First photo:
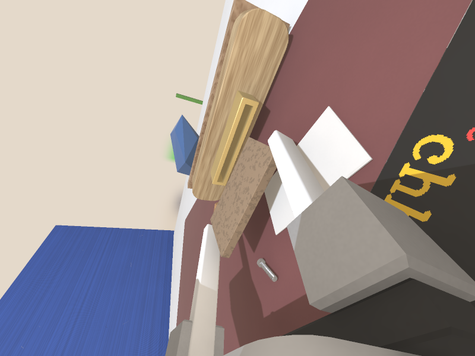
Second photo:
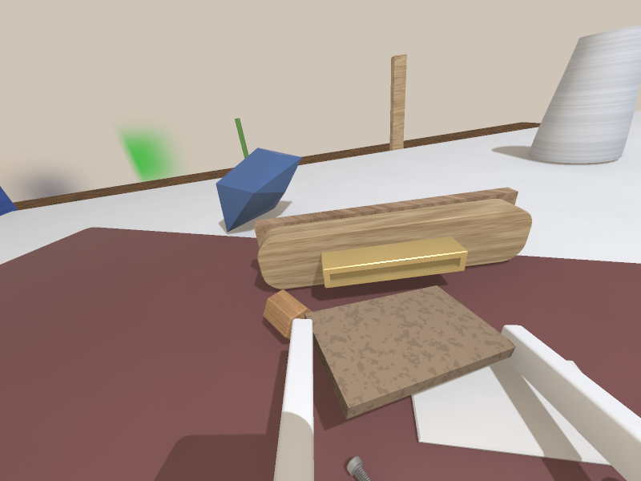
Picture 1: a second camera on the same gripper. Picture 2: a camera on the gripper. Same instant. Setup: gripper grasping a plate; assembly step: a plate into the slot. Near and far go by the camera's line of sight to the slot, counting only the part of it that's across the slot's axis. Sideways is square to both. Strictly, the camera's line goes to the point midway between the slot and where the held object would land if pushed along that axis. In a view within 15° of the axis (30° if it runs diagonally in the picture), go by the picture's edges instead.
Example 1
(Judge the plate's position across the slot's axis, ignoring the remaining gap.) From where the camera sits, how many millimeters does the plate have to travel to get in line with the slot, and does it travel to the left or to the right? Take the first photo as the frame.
7.8 mm, to the right
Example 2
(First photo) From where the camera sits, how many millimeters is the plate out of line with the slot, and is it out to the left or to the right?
7.8 mm, to the left
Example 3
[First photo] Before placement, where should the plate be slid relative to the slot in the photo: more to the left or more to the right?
It should be slid more to the right.
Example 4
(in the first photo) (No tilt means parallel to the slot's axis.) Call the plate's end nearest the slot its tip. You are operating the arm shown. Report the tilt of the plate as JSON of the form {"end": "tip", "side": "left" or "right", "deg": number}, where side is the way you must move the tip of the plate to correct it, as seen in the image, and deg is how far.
{"end": "tip", "side": "right", "deg": 10}
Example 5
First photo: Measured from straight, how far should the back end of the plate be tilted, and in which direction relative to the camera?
15°, away from the camera
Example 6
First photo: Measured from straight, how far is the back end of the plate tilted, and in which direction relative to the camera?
15°, toward the camera
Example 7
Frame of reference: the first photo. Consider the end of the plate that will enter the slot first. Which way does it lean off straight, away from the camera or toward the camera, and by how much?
Away from the camera, 15°
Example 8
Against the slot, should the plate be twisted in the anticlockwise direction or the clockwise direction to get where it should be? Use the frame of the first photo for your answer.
anticlockwise
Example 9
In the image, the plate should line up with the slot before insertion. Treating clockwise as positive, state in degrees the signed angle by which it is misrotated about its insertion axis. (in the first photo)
+10°
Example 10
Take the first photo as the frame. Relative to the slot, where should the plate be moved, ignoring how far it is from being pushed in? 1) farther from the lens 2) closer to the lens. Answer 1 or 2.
2
